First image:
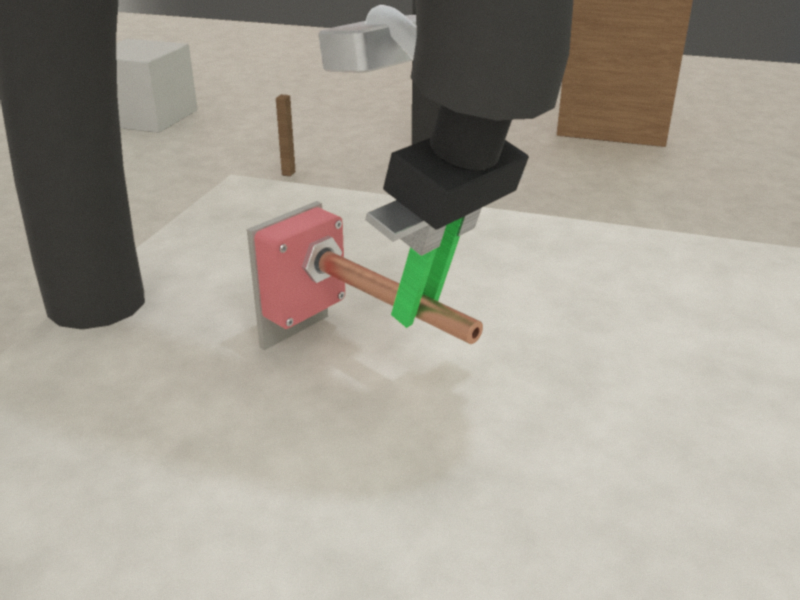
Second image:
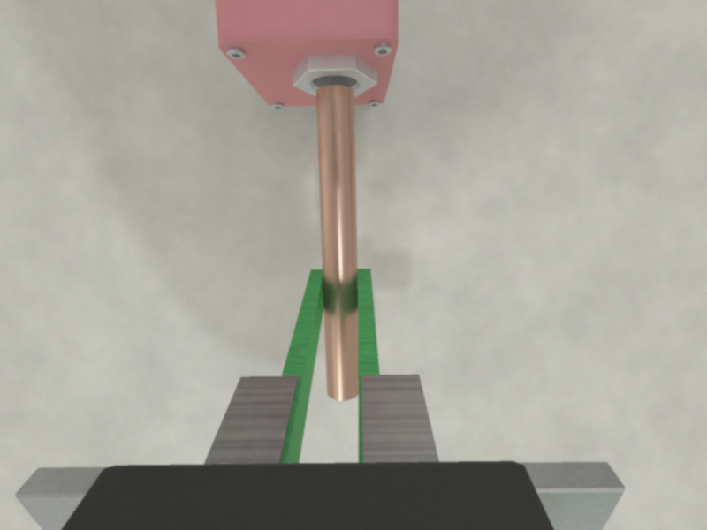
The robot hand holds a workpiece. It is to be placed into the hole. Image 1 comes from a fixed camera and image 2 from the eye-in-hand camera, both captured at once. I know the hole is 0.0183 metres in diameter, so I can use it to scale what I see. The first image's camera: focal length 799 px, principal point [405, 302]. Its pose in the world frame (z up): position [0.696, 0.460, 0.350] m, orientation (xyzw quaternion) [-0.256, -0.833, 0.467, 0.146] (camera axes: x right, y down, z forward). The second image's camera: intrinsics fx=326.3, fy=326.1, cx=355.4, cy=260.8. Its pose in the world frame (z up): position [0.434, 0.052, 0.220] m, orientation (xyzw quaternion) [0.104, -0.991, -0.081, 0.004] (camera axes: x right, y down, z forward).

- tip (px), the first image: [327, 261]
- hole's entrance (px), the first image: [324, 260]
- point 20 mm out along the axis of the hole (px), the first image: [343, 269]
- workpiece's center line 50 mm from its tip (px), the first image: [376, 285]
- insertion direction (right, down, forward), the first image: [-0.74, -0.36, 0.58]
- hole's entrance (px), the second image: [334, 85]
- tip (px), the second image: [335, 92]
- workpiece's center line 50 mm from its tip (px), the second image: [338, 212]
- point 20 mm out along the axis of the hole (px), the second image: [336, 135]
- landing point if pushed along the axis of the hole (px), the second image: [334, 85]
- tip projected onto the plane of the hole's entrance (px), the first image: [324, 260]
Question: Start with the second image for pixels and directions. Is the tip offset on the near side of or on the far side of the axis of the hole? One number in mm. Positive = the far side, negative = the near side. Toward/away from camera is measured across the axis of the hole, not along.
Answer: 0.0
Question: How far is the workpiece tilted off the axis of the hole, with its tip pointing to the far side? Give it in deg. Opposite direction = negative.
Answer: 0
